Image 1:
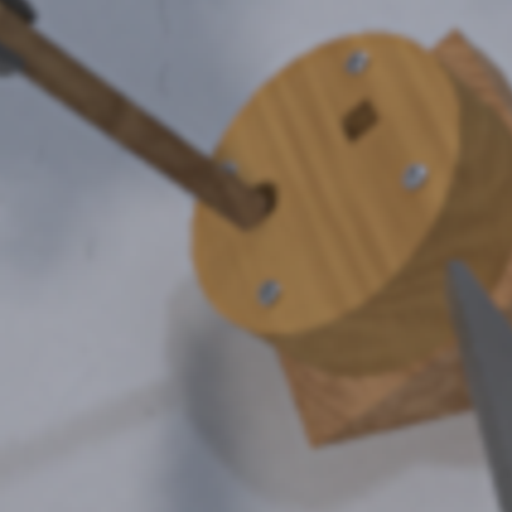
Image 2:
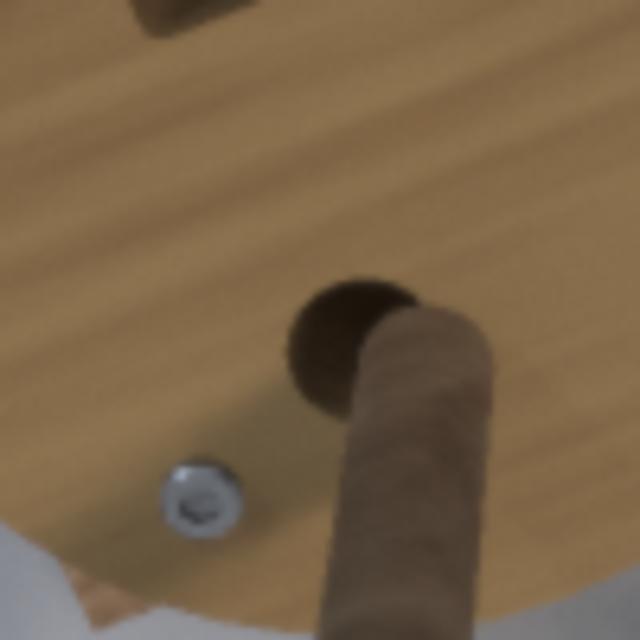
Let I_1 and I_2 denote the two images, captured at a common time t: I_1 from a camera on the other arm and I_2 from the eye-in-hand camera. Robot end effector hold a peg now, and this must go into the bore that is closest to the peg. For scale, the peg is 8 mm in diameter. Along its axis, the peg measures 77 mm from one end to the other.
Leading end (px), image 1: [255, 215]
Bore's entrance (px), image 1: [260, 202]
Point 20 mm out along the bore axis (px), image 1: [193, 156]
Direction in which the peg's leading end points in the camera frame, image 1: [0.63, 0.54, 0.55]
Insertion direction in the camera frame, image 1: [0.63, 0.52, 0.57]
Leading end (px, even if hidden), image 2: [427, 361]
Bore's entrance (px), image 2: [365, 352]
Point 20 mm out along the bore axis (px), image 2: [353, 496]
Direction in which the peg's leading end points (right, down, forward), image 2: [0.01, -0.33, 0.94]
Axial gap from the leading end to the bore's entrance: 1.3 mm
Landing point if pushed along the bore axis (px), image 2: [428, 352]
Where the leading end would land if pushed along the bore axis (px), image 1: [259, 218]

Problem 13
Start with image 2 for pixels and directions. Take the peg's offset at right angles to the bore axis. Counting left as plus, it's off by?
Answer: -3.7 mm

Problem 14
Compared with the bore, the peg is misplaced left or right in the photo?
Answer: Right

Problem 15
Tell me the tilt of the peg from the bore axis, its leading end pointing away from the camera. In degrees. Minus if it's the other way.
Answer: -0.1

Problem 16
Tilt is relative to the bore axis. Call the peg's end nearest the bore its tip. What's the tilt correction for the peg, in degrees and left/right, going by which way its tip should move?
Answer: 1.7° left

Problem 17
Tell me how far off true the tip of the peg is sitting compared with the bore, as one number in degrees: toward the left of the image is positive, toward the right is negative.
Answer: -1.7°
